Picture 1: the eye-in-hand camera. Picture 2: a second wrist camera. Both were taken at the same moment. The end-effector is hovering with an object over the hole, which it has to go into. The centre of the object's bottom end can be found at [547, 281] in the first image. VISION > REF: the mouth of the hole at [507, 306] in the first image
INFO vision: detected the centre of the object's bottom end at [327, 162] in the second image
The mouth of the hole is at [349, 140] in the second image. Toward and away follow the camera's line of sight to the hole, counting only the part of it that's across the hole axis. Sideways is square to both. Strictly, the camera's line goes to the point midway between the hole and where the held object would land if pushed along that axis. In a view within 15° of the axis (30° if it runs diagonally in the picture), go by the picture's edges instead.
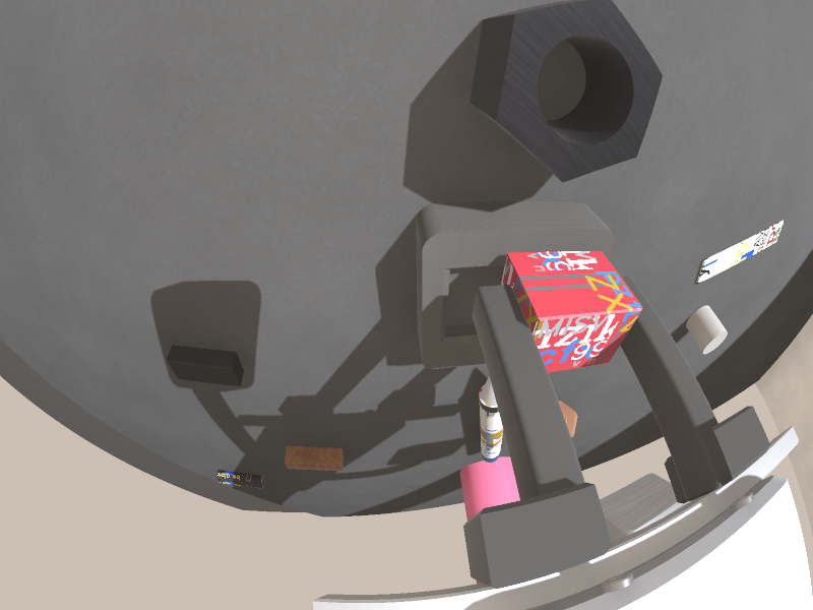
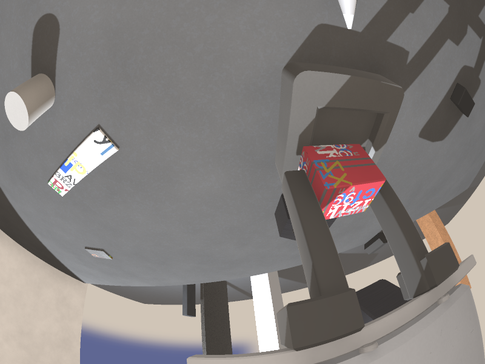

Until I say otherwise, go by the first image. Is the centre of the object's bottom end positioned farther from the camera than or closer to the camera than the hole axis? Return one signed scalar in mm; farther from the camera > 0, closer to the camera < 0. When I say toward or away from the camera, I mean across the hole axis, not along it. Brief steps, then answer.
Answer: The first image: leading end at [547, 281], hole at [507, 306]
The second image: leading end at [327, 162], hole at [349, 140]
Let g be the gap along the axis, d the offset away from the first image's camera, and s the offset to the right in the first image
s ≈ 14.8 mm
In the first image it looks -2.1 mm out along the axis: 0.77 g + 0.63 d - 0.06 s = -2.1
In the second image it looks 1.0 mm out along the axis: 0.74 g - 0.63 d - 0.22 s = 1.0
Solving: g = 2.0 mm, d = -4.4 mm
Final answer: -4.4
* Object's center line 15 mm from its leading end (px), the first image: [567, 318]
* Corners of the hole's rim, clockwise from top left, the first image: [451, 273], [572, 266], [547, 330], [445, 342]
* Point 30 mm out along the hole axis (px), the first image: [537, 388]
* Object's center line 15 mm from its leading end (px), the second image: [340, 185]
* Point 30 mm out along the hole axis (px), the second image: [383, 186]
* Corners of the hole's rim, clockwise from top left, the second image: [320, 111], [386, 115], [367, 162], [308, 167]
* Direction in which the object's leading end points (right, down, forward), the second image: [-0.11, -0.72, 0.68]
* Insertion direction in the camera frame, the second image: [-0.09, -0.71, 0.69]
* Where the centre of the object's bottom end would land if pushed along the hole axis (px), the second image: [325, 160]
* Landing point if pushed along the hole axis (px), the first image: [545, 277]
